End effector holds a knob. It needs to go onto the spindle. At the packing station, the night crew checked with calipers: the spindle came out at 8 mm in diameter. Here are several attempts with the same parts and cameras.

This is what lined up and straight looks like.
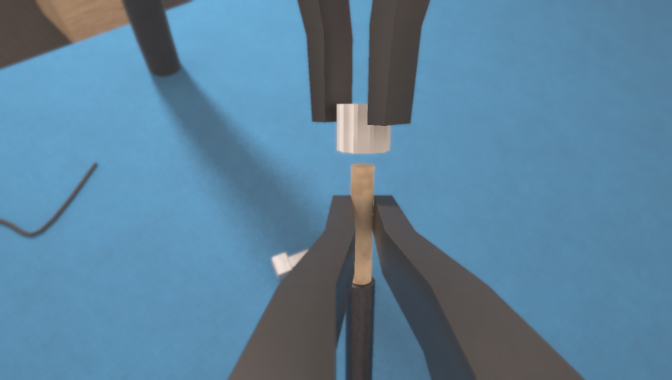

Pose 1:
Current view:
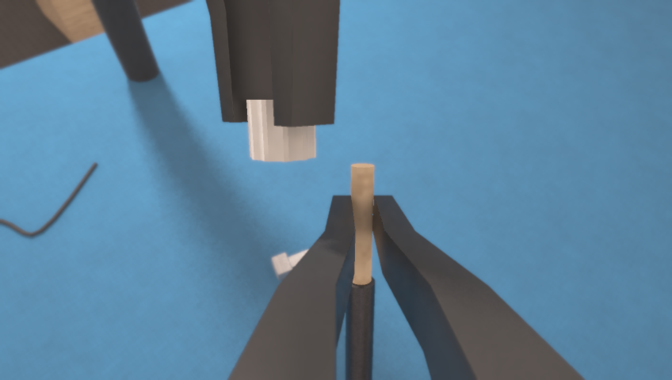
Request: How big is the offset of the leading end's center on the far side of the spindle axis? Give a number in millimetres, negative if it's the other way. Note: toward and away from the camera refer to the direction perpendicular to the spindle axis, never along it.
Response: -21.1
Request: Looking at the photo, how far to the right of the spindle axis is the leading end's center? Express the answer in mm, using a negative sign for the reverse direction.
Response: -24.2
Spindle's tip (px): (362, 165)
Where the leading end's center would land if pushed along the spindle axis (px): (284, 179)
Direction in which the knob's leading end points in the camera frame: [0.00, 0.97, 0.25]
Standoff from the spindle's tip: 6.6 mm

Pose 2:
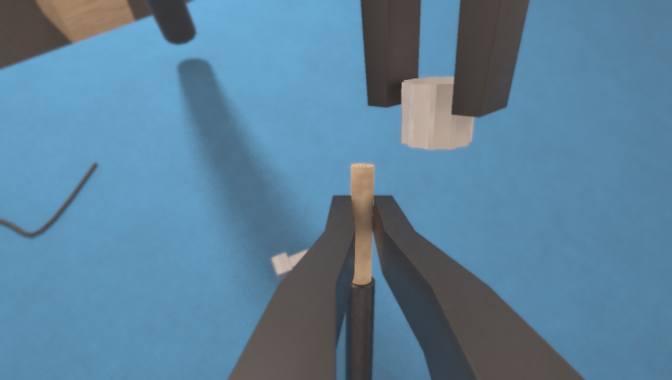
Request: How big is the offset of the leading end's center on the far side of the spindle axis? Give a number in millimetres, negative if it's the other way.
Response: -21.6
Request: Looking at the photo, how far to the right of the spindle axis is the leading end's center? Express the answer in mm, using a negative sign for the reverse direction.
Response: 21.0
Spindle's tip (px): (362, 165)
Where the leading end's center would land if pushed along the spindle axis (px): (432, 181)
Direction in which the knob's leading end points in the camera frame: [0.06, 0.92, 0.39]
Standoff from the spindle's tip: 11.3 mm

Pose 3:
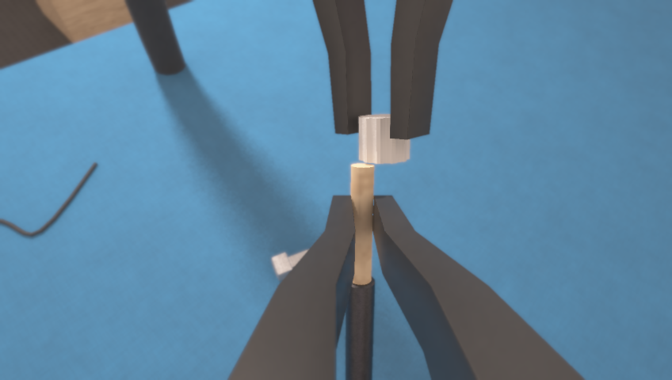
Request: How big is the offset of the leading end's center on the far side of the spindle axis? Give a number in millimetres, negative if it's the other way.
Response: 7.5
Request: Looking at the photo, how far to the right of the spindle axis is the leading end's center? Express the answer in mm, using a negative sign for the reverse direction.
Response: 7.5
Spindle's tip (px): (362, 165)
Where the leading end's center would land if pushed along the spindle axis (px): (383, 162)
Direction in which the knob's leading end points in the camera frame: [0.04, 0.96, 0.29]
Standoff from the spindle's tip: 1.3 mm

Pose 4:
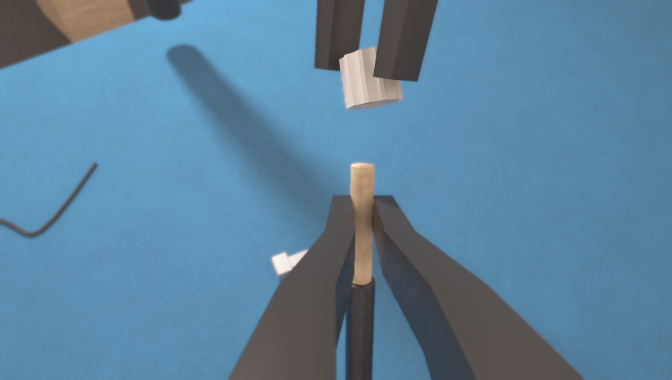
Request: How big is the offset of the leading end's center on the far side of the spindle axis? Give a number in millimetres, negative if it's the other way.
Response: -2.7
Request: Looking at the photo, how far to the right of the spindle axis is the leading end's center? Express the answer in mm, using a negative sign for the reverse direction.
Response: 3.3
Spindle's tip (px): (362, 165)
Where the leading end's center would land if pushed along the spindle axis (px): (372, 167)
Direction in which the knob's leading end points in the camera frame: [0.15, 0.98, 0.12]
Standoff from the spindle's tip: 20.3 mm

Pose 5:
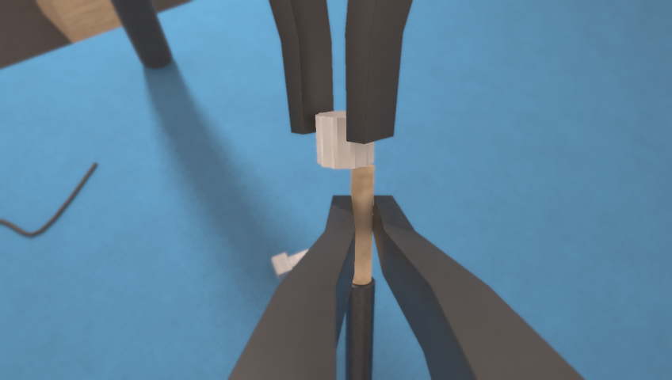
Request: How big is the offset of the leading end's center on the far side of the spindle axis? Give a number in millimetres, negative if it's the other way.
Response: -7.0
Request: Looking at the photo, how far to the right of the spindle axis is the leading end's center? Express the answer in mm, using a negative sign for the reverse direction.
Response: -5.7
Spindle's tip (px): (362, 165)
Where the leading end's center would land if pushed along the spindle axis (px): (345, 169)
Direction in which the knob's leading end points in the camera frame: [0.03, 0.94, 0.33]
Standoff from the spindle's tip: 2.5 mm

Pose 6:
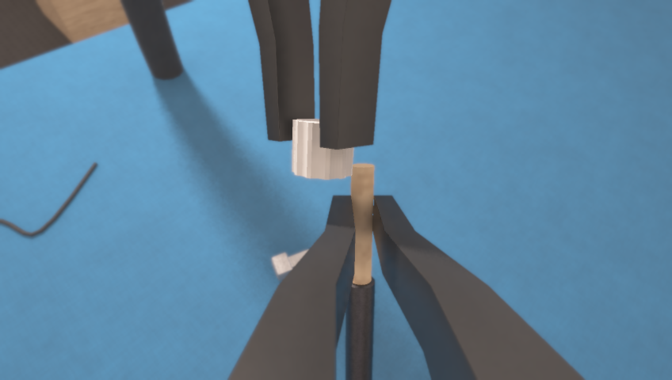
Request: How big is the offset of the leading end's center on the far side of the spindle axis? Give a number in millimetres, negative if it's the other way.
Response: -15.3
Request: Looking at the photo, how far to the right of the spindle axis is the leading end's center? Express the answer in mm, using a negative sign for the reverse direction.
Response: -13.0
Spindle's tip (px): (362, 165)
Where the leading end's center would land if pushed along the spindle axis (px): (322, 174)
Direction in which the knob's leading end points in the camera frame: [-0.05, 0.96, 0.26]
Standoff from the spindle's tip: 0.6 mm
